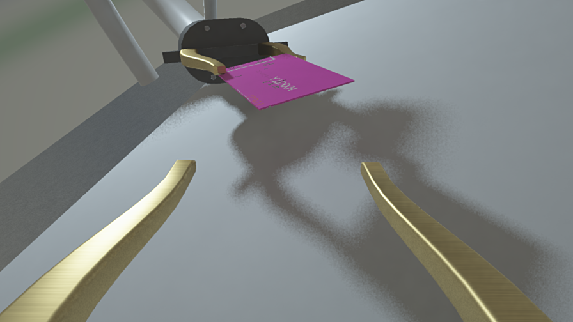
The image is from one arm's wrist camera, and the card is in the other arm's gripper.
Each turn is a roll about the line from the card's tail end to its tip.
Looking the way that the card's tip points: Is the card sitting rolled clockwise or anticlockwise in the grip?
clockwise
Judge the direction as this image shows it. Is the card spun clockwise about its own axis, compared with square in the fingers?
no
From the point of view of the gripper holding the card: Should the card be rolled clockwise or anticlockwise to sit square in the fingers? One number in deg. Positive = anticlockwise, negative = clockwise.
7
